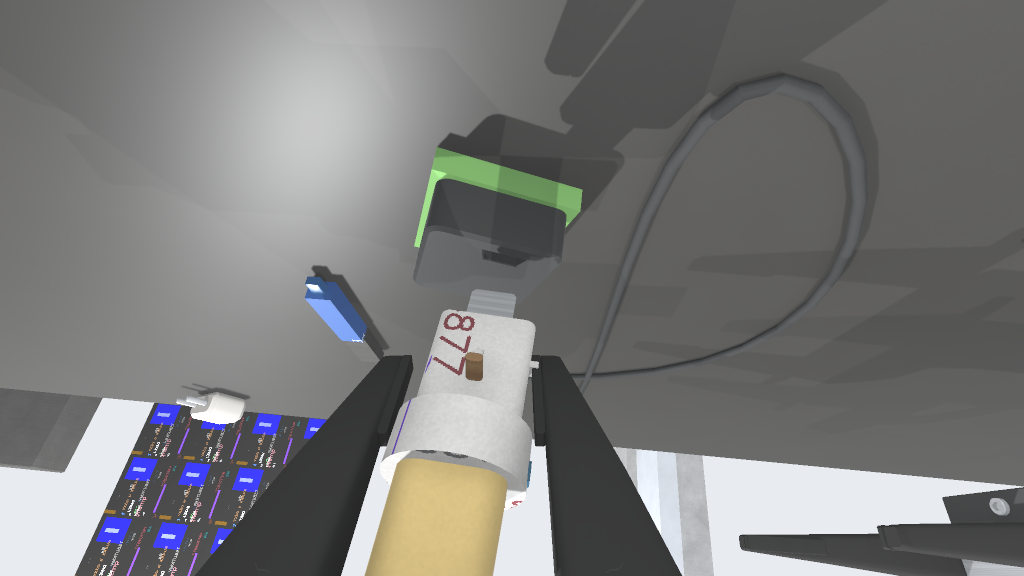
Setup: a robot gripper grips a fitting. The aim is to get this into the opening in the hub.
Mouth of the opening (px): (502, 259)
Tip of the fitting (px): (494, 297)
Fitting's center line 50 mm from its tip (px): (453, 478)
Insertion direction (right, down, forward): [0.13, -0.93, 0.35]
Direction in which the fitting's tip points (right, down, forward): [0.13, -0.70, 0.70]
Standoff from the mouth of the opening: 9.8 mm
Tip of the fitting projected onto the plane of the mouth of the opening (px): (499, 264)
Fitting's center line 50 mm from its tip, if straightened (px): (463, 496)

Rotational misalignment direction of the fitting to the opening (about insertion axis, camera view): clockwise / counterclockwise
counterclockwise

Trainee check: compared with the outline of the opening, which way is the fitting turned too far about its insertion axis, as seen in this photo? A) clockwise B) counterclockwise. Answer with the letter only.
B

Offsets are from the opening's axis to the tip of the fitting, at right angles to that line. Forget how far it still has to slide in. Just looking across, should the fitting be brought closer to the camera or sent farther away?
closer

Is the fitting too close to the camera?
No.

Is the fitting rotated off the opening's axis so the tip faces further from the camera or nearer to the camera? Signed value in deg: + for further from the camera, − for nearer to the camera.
24

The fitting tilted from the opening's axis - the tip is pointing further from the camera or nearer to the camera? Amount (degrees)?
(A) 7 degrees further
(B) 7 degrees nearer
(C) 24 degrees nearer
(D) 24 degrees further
D

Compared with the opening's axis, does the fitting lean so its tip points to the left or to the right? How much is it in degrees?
Right, 3 degrees

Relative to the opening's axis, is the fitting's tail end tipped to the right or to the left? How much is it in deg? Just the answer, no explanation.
Left, 3 degrees
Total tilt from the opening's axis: 24 degrees
